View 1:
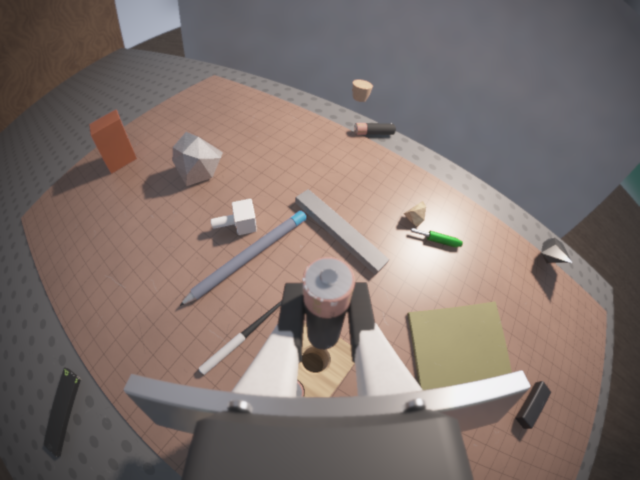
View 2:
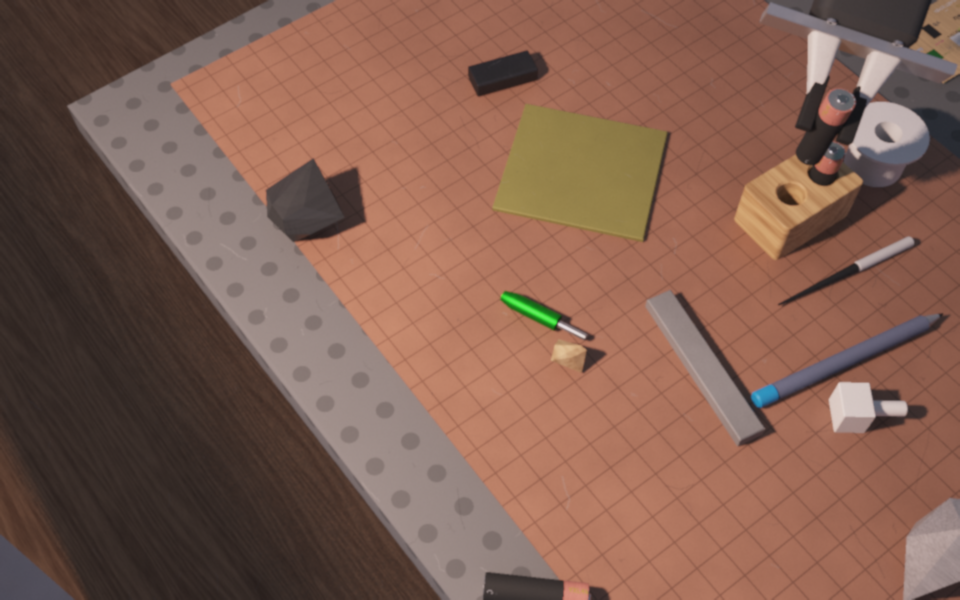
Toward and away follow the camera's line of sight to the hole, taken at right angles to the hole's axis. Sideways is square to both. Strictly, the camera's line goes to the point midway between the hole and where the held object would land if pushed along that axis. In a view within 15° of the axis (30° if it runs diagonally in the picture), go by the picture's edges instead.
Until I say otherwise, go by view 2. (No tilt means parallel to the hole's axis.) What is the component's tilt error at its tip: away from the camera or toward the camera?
The tip is off by 5° away from the camera.

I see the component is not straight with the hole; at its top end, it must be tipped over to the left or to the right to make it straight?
It must be tipped to the left.

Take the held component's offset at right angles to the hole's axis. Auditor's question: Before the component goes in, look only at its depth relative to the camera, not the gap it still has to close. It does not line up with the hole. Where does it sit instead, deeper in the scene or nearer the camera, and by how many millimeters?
Nearer the camera, 6.1 mm

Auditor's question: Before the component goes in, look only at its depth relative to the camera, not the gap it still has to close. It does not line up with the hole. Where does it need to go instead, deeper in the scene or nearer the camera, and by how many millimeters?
Deeper in the scene, 6.1 mm
